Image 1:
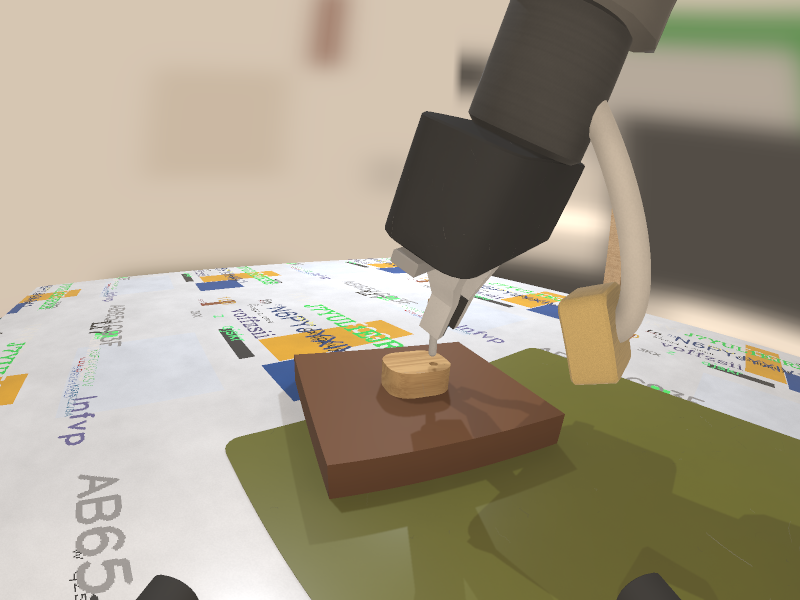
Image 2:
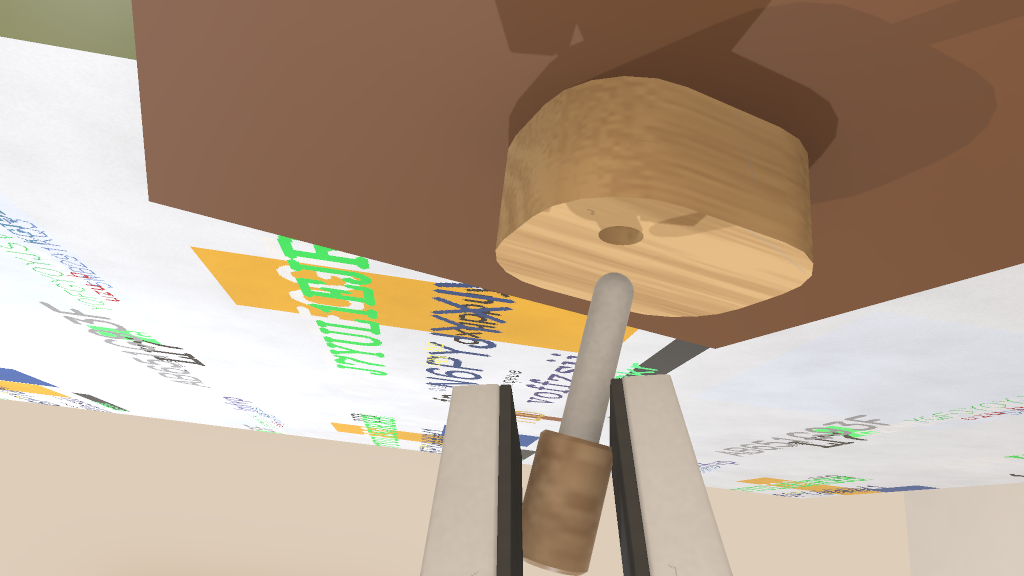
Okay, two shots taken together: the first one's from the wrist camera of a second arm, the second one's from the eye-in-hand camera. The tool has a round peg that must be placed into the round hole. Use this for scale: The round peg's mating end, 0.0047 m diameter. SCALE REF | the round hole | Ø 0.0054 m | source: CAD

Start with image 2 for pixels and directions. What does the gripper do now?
Tilt the round peg's back end 9.9° right and 7.9° closer to the camera, pivoting on its tip. Shift the round peg 1.3 mm closer to the camera. Then slide it straight in.
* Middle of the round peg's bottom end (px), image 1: [432, 356]
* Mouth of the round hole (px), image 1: [433, 363]
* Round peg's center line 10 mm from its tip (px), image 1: [433, 339]
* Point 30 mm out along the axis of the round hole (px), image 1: [437, 315]
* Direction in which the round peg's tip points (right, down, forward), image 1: [-0.05, 1.00, 0.02]
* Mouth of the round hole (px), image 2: [620, 235]
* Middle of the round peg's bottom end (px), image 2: [618, 273]
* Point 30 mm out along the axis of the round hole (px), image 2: [606, 494]
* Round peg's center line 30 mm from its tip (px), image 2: [557, 527]
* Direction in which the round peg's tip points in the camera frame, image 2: [0.26, -0.95, 0.18]
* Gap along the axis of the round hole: 4.4 mm
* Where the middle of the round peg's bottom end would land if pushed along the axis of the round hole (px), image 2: [620, 240]
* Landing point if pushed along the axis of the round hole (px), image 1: [431, 363]
